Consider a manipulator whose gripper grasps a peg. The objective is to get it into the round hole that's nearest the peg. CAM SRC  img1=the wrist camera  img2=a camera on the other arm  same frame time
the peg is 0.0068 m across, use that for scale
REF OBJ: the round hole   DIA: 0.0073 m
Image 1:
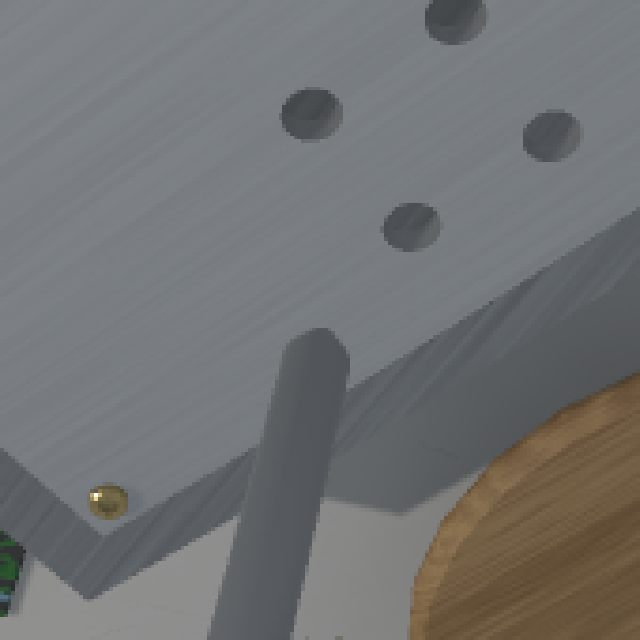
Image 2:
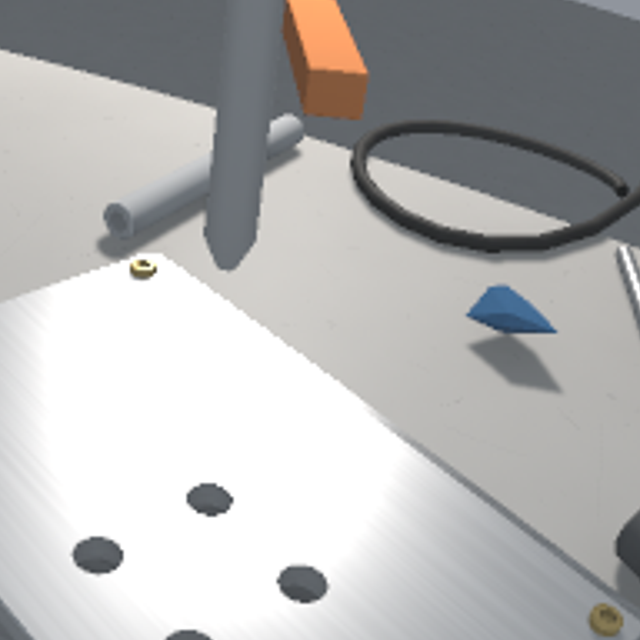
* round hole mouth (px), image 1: (312, 115)
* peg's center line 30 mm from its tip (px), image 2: (251, 36)
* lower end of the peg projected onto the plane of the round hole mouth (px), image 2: (195, 490)
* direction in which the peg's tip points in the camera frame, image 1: [0.21, -0.50, 0.84]
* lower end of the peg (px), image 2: (226, 267)
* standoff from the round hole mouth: 39.7 mm

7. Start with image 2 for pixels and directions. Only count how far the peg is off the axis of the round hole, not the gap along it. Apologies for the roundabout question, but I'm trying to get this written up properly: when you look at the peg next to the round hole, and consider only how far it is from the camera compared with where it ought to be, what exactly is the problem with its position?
It's too far from the camera

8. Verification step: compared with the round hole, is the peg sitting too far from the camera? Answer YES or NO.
YES

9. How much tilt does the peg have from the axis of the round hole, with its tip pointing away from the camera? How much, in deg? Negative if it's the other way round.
-12
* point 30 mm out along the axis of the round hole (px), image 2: (234, 337)
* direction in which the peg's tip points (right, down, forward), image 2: [-0.07, 0.92, 0.38]
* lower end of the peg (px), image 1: (322, 337)
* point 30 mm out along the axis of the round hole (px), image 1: (333, 263)
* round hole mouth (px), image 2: (209, 499)

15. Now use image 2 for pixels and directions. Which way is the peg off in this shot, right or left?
It's off to the left.

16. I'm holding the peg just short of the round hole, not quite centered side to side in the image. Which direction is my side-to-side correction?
Rightward.
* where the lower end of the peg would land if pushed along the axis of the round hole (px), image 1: (296, 130)
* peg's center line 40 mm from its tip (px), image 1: (255, 614)

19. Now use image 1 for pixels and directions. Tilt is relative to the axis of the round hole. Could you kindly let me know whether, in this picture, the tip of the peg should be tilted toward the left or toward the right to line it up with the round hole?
The tip should be tilted toward the left.
